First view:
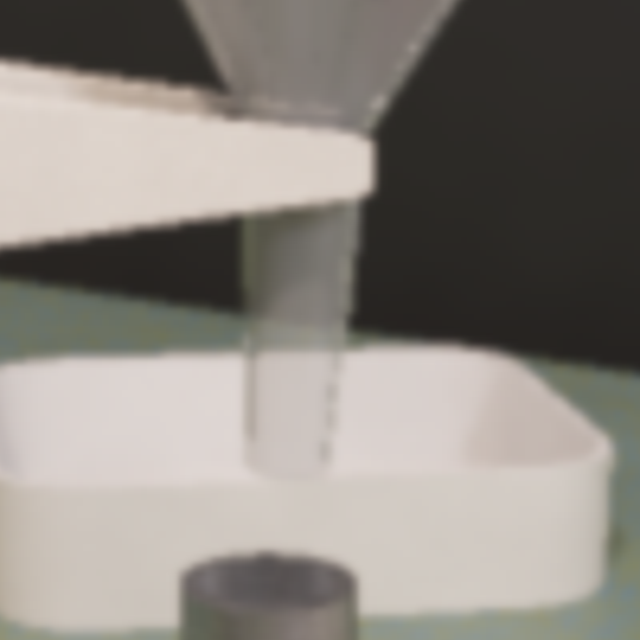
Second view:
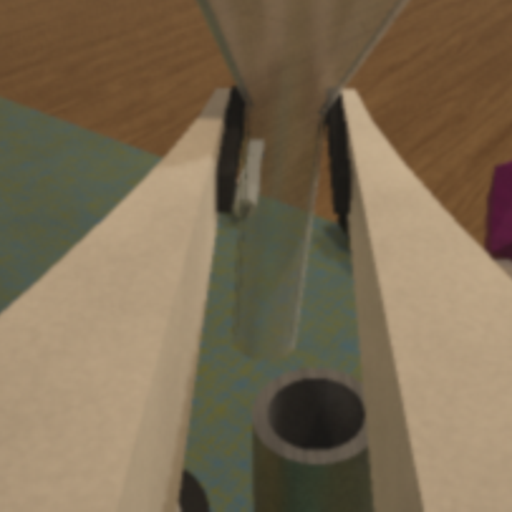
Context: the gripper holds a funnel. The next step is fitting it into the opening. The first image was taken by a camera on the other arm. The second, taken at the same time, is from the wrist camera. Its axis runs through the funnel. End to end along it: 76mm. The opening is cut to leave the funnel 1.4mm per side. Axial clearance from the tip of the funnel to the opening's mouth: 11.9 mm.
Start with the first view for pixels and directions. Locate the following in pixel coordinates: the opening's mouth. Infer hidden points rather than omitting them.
(268, 581)
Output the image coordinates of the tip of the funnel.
(286, 464)
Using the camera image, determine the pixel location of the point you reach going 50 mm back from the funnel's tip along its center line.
(312, 58)
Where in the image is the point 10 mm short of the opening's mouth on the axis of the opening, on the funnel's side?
(269, 501)
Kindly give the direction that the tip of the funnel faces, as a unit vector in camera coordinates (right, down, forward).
[-0.06, 0.94, 0.33]
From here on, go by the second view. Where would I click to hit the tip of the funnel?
(263, 339)
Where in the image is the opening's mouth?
(316, 412)
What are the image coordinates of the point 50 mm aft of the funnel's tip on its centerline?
(291, 54)
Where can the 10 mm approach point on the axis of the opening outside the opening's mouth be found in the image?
(316, 359)
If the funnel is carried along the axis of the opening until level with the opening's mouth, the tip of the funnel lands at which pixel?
(263, 401)
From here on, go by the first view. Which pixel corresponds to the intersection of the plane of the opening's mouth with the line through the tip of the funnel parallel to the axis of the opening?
(285, 556)
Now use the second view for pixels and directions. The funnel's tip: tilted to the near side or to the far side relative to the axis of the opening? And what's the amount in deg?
near side, 3°
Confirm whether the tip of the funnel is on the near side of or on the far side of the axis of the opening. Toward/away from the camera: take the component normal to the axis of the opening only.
far side
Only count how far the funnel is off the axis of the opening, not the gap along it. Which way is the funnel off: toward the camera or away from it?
Away from the camera, 2.6 mm.
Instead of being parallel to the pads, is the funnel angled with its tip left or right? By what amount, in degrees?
left, 5°
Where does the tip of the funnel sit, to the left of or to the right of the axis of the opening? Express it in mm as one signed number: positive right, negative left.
-8.9
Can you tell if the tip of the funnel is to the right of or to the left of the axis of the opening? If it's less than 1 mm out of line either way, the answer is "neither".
left
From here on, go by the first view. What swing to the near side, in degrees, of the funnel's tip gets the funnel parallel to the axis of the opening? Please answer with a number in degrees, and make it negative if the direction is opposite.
5
